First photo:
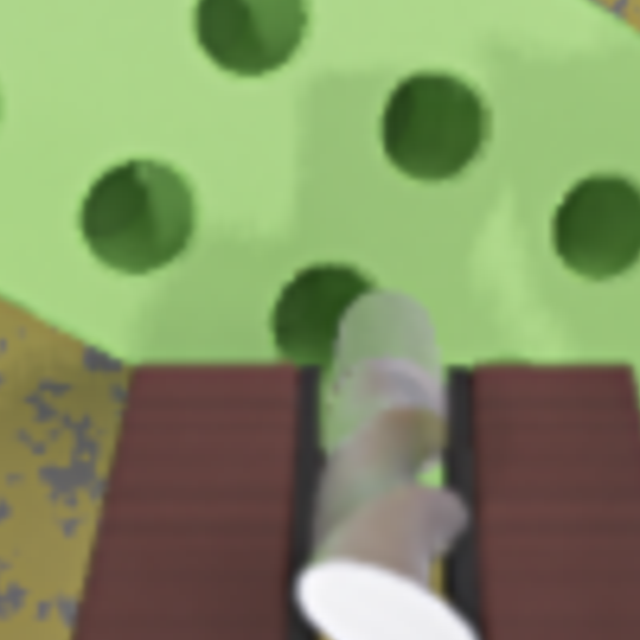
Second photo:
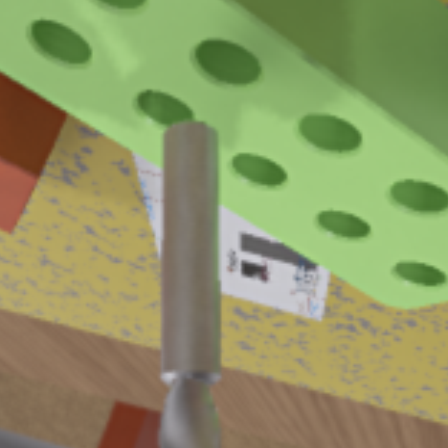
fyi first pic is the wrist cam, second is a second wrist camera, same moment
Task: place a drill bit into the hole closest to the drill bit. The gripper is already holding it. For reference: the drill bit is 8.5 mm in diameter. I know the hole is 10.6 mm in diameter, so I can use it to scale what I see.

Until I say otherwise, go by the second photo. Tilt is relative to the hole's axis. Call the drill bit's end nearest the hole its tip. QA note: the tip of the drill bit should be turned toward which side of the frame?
Right
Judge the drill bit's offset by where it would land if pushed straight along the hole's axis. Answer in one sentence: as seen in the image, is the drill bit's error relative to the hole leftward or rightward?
Its error is leftward.
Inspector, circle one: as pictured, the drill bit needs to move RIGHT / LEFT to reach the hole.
Right
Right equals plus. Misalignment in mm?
-1.5 mm
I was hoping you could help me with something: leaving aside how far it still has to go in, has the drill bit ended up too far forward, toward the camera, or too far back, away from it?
back
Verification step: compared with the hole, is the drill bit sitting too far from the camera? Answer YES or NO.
YES
